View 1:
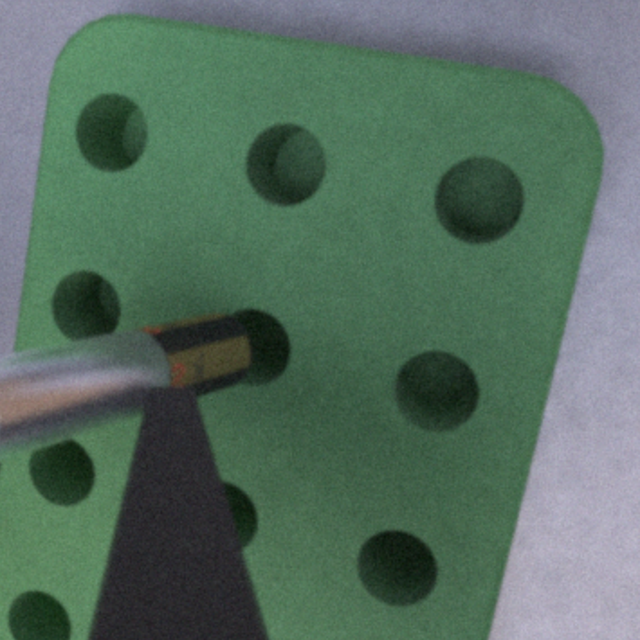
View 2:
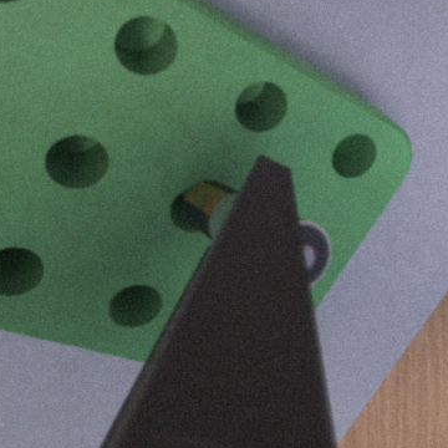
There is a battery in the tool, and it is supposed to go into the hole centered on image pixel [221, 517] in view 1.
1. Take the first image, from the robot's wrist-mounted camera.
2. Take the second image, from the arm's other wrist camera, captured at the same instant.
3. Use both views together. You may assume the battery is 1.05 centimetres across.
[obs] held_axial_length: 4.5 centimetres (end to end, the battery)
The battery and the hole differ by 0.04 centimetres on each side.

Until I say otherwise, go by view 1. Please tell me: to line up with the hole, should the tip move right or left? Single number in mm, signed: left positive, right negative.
1
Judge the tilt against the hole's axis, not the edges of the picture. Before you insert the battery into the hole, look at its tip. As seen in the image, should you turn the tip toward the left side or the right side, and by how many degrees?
The left side, 19 degrees
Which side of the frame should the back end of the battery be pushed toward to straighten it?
Right
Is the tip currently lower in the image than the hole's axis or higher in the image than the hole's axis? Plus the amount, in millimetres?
26 mm higher
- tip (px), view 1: (222, 349)
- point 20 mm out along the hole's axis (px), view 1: (173, 575)
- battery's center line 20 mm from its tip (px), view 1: (124, 375)
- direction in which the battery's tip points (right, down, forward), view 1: [0.58, -0.10, 0.81]
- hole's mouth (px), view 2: (77, 162)
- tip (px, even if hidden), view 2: (206, 205)
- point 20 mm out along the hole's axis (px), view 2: (81, 214)
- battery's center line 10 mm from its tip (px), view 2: (223, 213)
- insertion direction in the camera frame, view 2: [-0.39, -0.39, 0.83]
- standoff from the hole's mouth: 4 mm
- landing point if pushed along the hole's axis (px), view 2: (203, 196)
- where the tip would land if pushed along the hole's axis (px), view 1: (230, 344)
